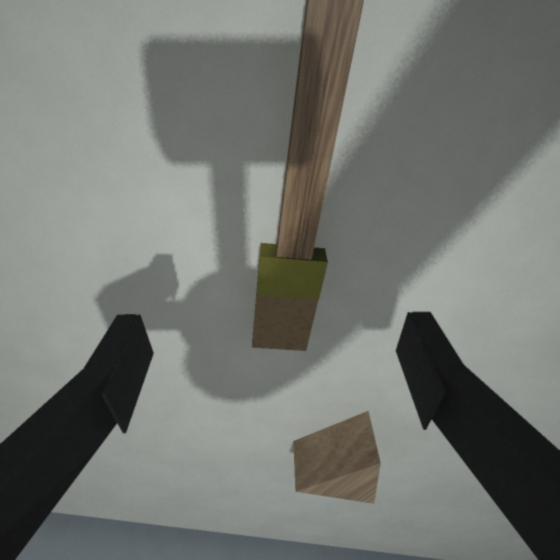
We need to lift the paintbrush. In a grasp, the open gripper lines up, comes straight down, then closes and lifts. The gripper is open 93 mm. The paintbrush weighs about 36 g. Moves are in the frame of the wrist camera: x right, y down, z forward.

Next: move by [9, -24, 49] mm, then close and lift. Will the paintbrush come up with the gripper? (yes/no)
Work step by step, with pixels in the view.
Open fingertips: [201, 271] and [384, 269]
Their height above the table: 17 mm
Way in: clear.
Between the pads: nothing. They close 4 mm short of it.
Answer: no

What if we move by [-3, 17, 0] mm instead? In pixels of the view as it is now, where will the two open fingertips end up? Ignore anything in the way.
[139, 380] and [392, 378]

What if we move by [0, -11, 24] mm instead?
[168, 301] and [381, 299]

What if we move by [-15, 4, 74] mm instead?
[171, 321] and [331, 320]

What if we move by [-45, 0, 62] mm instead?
[109, 316] and [279, 315]

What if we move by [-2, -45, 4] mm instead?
[146, 214] and [391, 212]

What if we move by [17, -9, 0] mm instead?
[193, 309] and [446, 306]

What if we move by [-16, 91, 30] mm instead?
[137, 524] and [342, 521]
